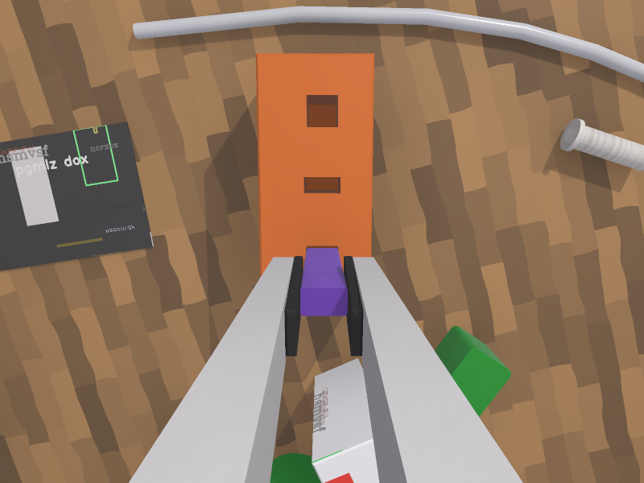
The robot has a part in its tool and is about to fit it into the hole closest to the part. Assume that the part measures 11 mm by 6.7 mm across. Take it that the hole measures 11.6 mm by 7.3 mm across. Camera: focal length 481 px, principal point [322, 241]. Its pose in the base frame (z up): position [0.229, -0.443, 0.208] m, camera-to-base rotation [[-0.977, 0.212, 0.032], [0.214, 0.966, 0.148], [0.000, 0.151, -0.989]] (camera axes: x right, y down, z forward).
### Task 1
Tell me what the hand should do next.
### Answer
It's lined up and straight, so push it straight in.

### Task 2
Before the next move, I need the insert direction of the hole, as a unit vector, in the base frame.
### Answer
[0.00, 0.00, -1.00]

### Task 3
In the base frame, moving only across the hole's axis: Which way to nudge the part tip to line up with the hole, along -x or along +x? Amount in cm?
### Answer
0.0 cm

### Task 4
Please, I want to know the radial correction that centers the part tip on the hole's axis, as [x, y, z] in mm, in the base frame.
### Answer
[0.0, 0.2, 0.0]

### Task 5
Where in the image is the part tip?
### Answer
[322, 257]

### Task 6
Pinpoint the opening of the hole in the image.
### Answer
[322, 256]

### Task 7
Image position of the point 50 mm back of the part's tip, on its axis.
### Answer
[323, 295]

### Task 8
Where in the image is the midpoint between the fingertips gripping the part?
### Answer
[323, 273]

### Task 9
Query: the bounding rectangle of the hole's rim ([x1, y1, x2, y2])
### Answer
[305, 245, 338, 266]

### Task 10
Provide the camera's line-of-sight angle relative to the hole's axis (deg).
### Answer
10°

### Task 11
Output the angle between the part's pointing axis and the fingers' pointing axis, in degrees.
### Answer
7°

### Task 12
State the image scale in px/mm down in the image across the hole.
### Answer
2.8

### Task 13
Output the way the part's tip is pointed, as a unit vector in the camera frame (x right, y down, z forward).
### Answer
[-0.01, -0.15, 0.99]

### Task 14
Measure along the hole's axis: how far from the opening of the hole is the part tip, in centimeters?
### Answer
Hard to tell from nearly end-on: probably 0 to 1.1 cm. A side view would settle it.

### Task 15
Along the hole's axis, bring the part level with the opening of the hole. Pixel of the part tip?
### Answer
[322, 255]
